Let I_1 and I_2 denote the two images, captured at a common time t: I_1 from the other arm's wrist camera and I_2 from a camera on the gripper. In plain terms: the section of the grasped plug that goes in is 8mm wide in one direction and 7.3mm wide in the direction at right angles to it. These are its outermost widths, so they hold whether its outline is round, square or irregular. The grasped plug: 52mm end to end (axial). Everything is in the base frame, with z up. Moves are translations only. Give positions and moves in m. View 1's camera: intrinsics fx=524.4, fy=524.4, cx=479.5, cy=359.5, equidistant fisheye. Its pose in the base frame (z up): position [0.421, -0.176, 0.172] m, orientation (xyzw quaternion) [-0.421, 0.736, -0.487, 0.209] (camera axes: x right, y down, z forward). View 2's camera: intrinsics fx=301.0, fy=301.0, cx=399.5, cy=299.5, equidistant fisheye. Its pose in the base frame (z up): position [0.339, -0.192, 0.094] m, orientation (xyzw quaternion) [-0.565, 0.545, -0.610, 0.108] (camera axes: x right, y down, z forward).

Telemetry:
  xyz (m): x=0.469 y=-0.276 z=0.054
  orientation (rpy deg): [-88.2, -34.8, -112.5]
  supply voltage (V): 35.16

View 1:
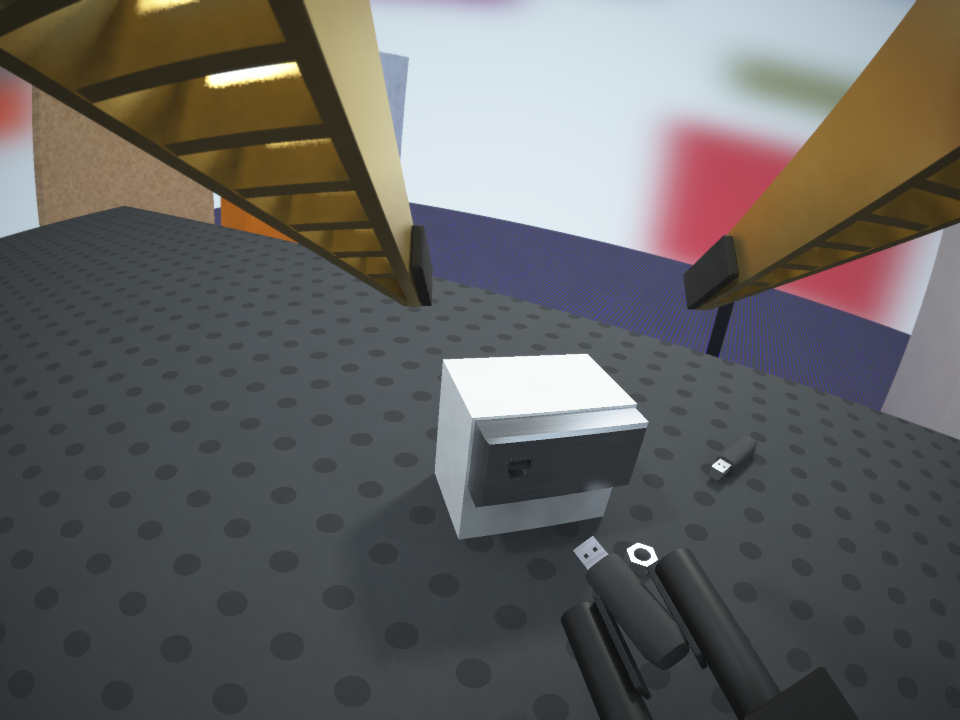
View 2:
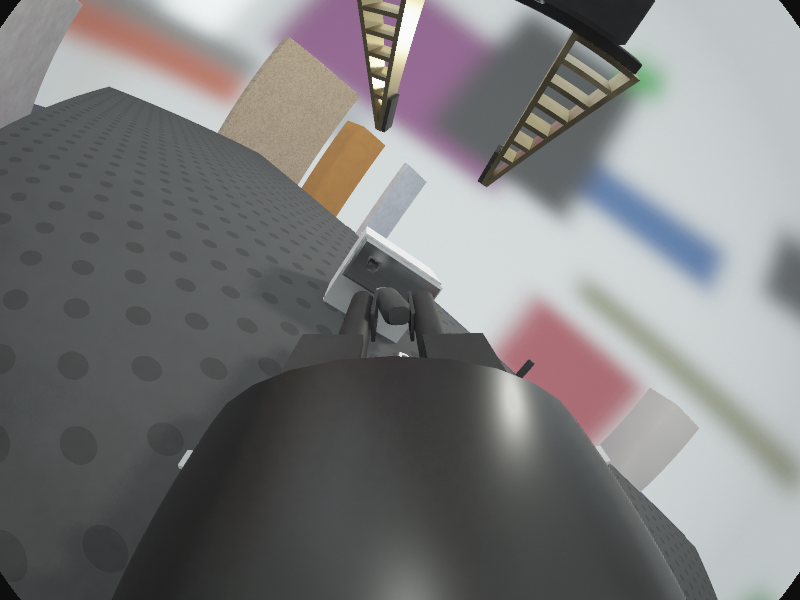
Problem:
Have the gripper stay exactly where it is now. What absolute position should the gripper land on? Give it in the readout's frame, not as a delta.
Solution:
x=0.469 y=-0.276 z=0.054
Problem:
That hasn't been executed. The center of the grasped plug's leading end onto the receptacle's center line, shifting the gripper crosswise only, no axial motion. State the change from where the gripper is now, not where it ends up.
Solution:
x=0.003 y=0.009 z=0.003
